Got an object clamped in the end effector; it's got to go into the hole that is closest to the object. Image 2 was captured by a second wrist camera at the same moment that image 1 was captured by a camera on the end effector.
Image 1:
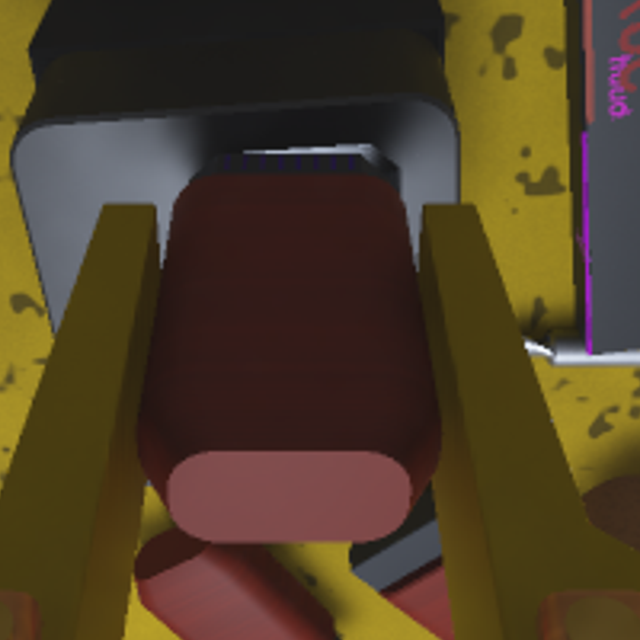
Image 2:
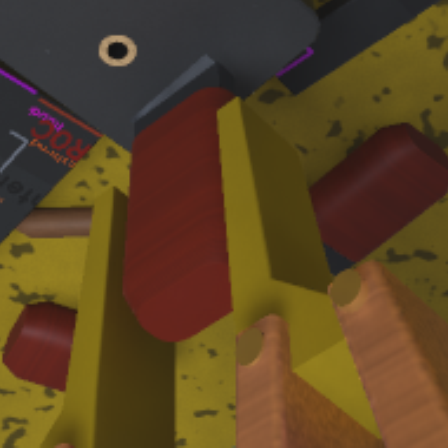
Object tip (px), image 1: x=289, y=184
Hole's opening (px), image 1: x=301, y=181
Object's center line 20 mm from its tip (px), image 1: x=289, y=284
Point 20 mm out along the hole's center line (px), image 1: x=303, y=278
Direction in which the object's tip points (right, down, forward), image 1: [0.00, -0.55, 0.84]
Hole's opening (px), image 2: x=181, y=99
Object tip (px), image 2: x=189, y=103
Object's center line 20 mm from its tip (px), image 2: x=191, y=170
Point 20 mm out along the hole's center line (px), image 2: x=182, y=165
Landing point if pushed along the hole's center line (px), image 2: x=188, y=97
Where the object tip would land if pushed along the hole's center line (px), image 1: x=289, y=176
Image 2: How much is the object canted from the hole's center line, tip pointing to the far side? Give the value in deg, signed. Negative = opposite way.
0
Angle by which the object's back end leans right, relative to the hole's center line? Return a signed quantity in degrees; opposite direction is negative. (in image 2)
0
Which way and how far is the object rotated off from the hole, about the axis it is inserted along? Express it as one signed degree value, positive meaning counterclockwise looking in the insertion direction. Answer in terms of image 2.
-4°
